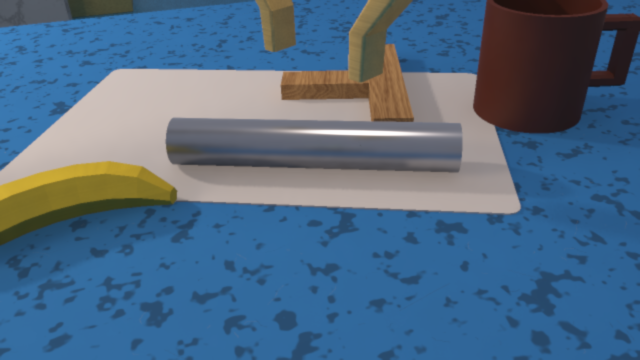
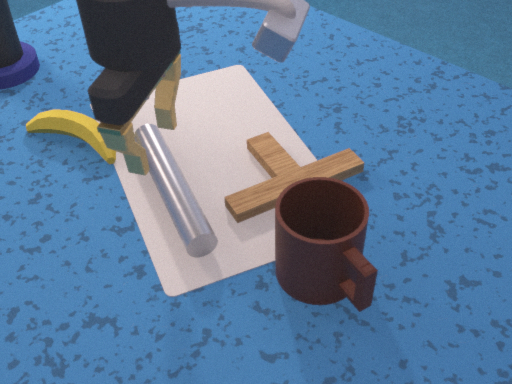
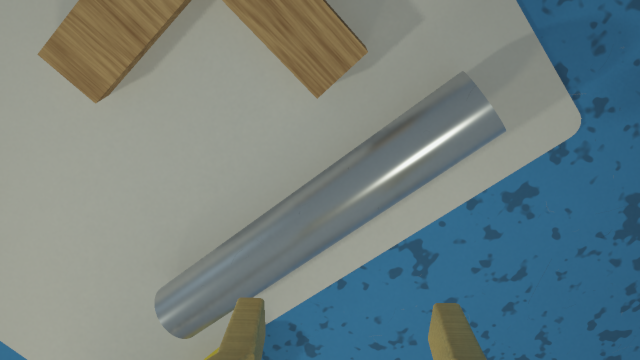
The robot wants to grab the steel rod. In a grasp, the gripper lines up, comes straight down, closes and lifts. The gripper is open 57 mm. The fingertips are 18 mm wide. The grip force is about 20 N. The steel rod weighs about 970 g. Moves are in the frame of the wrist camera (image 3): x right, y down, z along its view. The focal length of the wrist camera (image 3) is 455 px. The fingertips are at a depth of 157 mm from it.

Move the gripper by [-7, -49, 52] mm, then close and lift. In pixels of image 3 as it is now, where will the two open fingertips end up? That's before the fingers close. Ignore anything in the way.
[264, 177] and [388, 181]

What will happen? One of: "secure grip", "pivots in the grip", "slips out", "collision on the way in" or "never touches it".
collision on the way in
